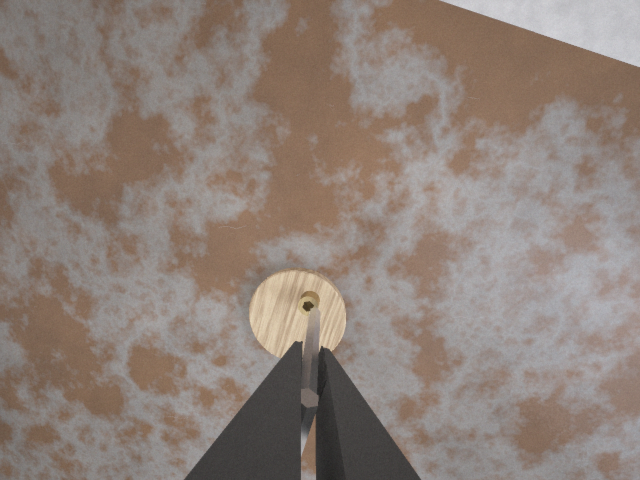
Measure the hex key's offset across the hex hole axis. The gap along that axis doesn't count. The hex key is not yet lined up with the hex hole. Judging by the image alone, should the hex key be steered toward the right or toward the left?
Toward the left
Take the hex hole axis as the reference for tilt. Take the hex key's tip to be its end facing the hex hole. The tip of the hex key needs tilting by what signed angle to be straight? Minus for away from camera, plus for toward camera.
+6°
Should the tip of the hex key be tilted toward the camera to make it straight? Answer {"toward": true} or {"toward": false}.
{"toward": true}
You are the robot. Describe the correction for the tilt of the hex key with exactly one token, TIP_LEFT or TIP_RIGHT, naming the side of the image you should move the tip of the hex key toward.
TIP_RIGHT
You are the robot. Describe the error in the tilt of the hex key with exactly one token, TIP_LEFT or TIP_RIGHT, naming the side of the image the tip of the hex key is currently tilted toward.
TIP_LEFT
